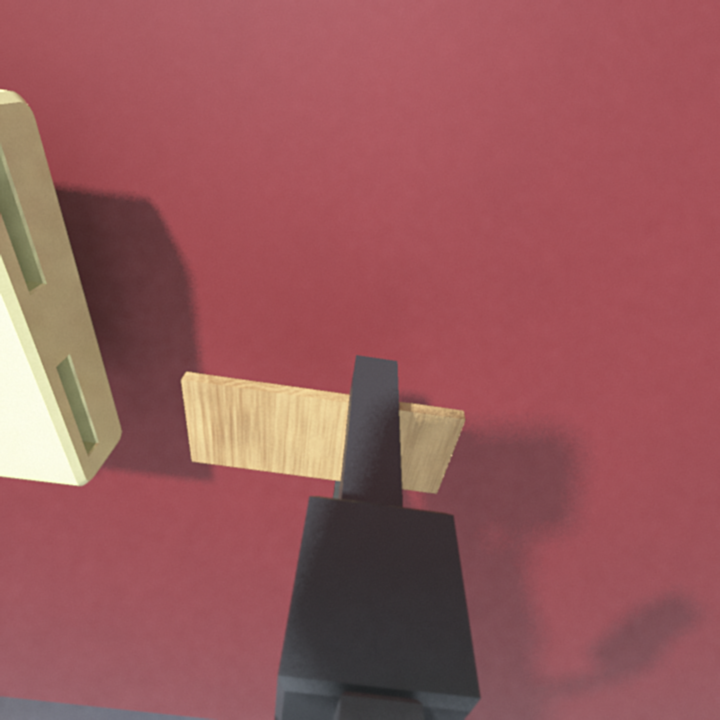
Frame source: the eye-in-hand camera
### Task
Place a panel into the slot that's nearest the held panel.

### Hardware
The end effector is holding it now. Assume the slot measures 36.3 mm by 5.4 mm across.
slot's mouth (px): (79, 408)
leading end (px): (189, 419)
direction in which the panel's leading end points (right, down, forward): [-0.99, -0.14, -0.04]
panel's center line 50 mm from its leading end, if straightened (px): (348, 439)
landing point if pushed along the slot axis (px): (78, 405)
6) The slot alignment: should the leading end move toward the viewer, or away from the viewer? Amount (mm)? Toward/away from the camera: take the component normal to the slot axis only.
away, 1.0 mm
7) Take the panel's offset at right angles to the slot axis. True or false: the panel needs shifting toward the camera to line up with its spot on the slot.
False
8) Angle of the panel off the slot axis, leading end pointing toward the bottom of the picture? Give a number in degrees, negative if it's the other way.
-1
